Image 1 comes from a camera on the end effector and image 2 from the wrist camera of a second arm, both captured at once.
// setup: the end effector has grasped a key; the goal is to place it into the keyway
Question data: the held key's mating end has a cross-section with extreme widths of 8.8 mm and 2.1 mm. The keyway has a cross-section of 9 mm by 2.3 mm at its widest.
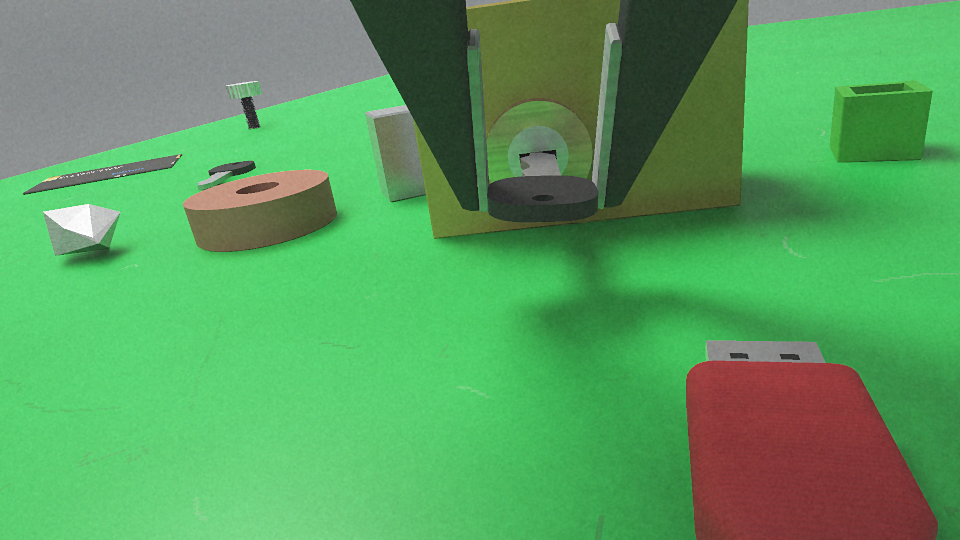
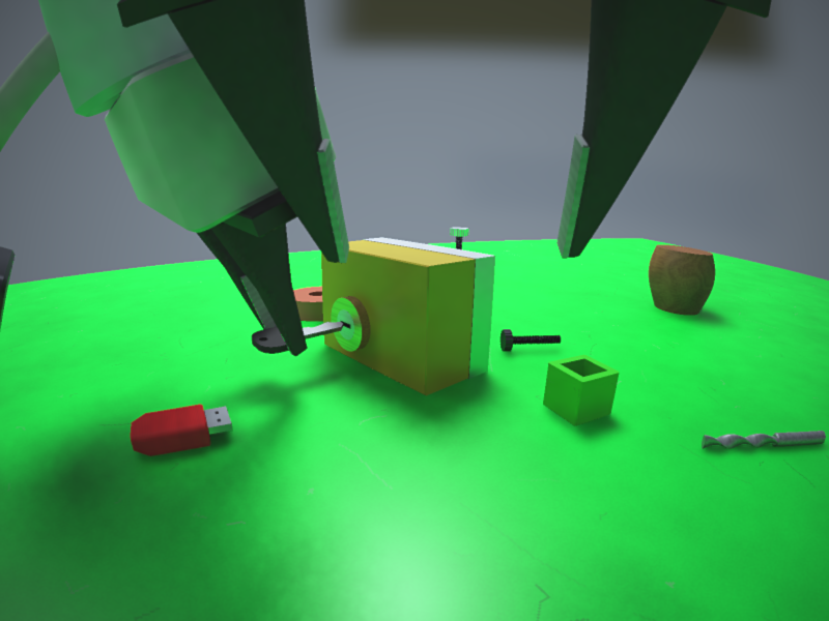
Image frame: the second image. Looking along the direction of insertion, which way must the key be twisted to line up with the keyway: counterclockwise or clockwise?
counterclockwise
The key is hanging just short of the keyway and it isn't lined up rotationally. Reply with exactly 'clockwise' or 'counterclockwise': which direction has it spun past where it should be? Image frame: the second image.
clockwise
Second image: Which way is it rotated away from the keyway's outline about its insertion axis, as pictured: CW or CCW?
CW
